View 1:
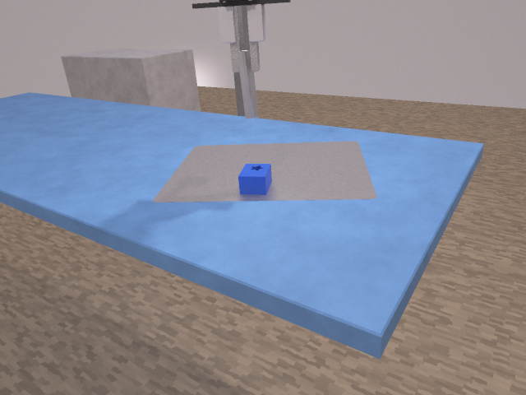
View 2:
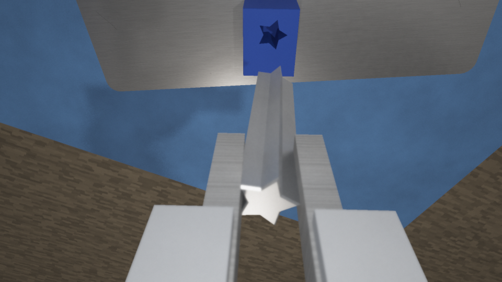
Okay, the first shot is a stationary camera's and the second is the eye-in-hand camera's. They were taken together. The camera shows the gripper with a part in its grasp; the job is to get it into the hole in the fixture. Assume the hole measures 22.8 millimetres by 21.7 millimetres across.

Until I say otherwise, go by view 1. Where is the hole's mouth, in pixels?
(256, 168)
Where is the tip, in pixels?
(252, 117)
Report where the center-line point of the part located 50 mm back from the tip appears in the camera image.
(247, 83)
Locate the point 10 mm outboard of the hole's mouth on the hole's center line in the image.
(256, 162)
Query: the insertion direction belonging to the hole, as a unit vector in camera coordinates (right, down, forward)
[0.06, 0.90, 0.43]
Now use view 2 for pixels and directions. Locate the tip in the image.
(273, 82)
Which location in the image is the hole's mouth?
(271, 35)
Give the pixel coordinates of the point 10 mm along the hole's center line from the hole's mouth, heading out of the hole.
(272, 39)
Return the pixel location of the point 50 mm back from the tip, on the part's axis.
(270, 127)
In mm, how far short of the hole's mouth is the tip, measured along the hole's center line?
81.7 mm
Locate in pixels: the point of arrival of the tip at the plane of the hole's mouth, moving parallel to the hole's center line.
(270, 36)
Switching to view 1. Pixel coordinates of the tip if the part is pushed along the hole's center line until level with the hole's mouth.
(256, 168)
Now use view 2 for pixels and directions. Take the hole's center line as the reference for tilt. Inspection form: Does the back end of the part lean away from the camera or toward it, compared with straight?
The back end leans 3.5° toward the camera.
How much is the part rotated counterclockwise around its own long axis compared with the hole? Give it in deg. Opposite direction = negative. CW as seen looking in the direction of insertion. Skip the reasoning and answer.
0.3
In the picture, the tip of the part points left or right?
right
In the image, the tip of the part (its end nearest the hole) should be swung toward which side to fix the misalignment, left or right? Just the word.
left
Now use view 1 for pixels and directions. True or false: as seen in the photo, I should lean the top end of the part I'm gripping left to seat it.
False
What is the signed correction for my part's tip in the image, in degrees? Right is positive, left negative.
-2.4°
